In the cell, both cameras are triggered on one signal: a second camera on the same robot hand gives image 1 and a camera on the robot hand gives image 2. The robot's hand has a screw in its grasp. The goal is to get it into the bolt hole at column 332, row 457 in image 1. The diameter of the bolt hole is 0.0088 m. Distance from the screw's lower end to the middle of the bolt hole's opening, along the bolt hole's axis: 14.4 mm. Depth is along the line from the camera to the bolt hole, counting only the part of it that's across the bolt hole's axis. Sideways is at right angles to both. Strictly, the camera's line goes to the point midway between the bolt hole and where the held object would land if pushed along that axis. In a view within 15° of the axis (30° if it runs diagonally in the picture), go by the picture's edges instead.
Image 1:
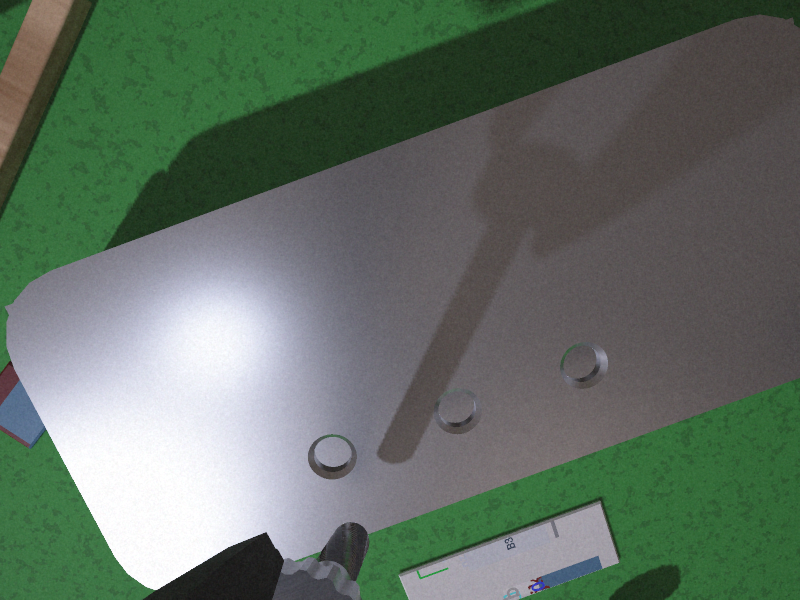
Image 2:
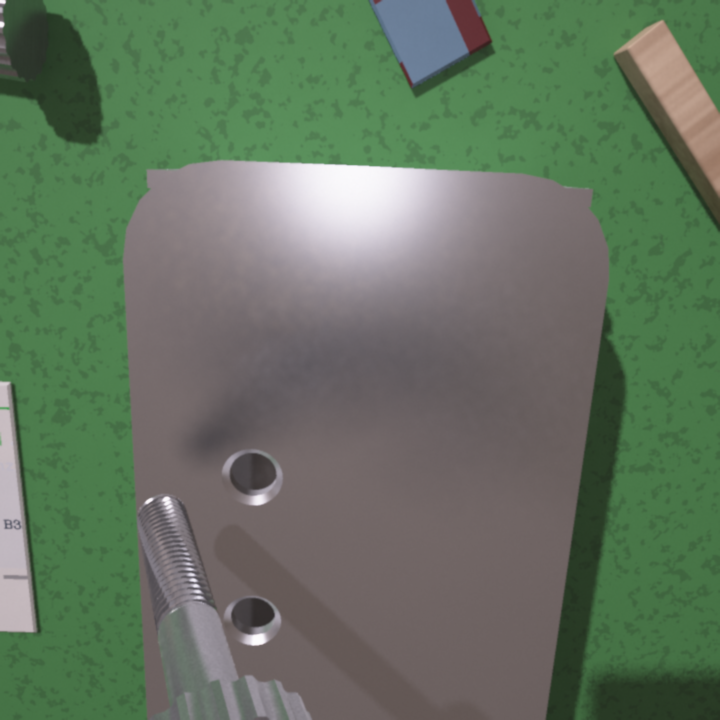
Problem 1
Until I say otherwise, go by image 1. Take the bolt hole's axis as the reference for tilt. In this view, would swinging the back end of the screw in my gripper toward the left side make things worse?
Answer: Yes
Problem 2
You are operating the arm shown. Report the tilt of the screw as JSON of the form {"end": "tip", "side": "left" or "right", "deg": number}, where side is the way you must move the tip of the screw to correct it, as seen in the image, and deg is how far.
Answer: {"end": "tip", "side": "left", "deg": 7.5}
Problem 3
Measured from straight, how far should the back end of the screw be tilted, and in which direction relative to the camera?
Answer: 20.6°, away from the camera
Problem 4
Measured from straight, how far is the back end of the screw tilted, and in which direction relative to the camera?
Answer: 20.6°, toward the camera
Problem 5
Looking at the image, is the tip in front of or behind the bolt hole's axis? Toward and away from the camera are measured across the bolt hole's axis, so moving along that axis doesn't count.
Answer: behind
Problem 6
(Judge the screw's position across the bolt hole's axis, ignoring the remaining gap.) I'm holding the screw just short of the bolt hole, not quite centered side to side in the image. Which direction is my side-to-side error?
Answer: Rightward.
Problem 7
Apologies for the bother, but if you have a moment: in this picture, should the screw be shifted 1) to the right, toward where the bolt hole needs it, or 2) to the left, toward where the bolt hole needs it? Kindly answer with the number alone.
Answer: 2
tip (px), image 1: (351, 541)
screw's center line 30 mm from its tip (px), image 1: (325, 589)
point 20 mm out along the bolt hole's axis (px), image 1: (325, 505)
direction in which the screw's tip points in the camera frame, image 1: [0.03, 0.17, 0.98]
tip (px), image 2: (161, 515)
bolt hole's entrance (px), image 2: (252, 477)
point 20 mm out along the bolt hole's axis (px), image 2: (233, 533)
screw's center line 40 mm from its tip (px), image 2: (205, 694)
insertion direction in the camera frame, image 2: [-0.01, -0.28, 0.96]
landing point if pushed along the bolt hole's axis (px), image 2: (182, 476)
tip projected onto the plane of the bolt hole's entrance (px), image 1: (353, 503)
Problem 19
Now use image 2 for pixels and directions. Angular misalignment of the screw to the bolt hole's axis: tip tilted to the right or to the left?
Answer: left
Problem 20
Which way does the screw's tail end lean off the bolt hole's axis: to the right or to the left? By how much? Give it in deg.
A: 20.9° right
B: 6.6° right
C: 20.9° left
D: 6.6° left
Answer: A
